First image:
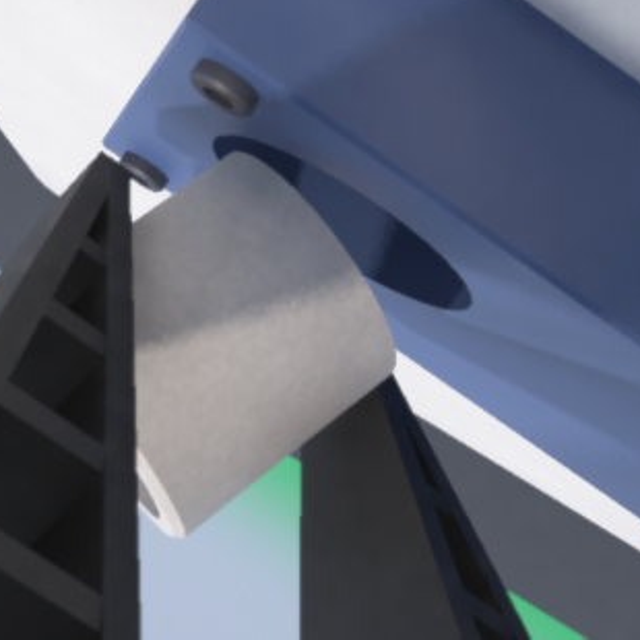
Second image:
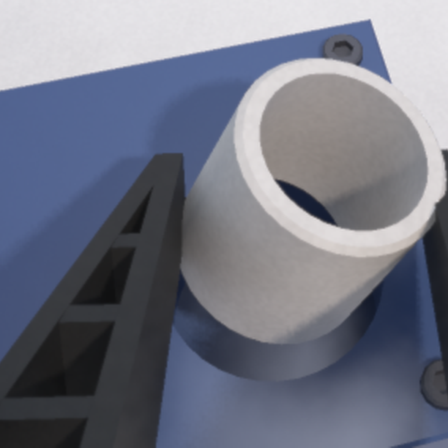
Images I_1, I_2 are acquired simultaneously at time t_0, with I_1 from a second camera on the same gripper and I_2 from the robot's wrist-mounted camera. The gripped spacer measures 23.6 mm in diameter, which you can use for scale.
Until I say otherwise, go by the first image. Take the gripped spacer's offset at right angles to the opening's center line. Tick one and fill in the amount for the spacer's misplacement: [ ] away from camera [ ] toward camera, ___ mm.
Away from camera, 1.0 mm
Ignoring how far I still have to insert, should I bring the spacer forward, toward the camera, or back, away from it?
I should bring it forward.
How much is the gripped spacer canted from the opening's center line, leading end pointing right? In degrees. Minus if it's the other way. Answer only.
+19.8
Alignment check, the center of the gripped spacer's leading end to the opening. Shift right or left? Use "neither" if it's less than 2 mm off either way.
neither
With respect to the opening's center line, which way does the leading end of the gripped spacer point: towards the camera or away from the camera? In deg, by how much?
Away, 5.2°
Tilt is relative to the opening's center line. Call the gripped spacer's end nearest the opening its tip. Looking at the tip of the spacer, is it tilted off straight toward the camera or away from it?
Away
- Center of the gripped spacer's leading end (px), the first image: (307, 264)
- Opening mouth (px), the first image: (339, 224)
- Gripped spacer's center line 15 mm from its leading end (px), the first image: (169, 367)
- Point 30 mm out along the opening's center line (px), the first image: (146, 526)
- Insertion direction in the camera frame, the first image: [0.54, -0.80, 0.28]
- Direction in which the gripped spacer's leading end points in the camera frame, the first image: [0.78, -0.54, 0.31]
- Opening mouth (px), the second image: (273, 271)
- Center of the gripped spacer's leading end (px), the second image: (273, 247)
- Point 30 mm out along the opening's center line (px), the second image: (266, 148)
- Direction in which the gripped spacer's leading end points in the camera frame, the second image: [-0.37, 0.59, 0.72]
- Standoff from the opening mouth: 4.3 mm
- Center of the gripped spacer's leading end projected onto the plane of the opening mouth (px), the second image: (273, 262)
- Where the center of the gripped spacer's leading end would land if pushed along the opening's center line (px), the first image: (333, 224)
